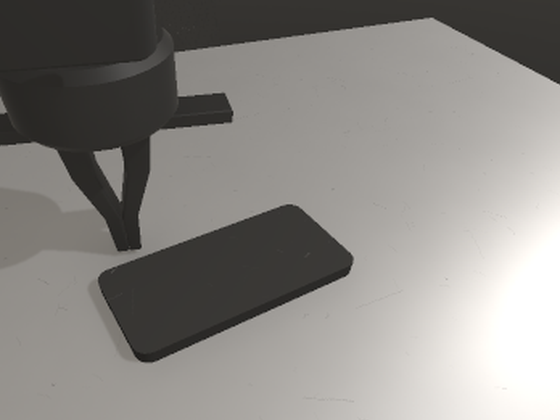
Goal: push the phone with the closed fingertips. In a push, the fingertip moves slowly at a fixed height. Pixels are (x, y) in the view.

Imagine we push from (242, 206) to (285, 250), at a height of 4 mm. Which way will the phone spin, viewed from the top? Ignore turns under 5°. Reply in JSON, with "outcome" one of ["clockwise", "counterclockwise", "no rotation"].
{"outcome": "clockwise"}
